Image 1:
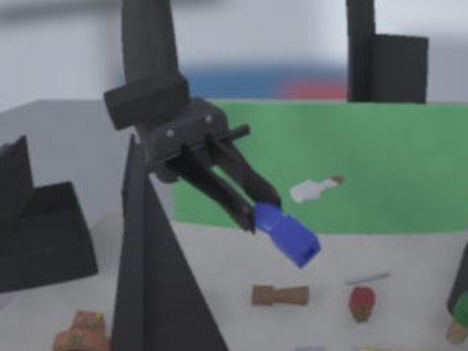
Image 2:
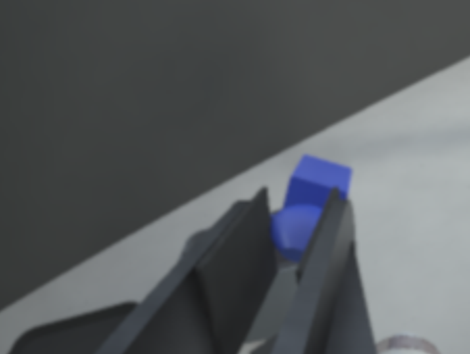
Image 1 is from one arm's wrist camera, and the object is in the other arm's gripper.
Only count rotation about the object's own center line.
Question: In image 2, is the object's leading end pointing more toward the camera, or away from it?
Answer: Away
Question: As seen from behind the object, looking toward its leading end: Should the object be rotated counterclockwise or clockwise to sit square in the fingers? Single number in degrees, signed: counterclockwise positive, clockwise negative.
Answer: 19
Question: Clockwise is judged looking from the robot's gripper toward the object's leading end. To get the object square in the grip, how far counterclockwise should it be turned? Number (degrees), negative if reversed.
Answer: 19
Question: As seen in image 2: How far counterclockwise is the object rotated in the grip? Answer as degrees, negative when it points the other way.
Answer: -19
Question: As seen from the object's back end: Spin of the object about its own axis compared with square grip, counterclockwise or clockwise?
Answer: Clockwise
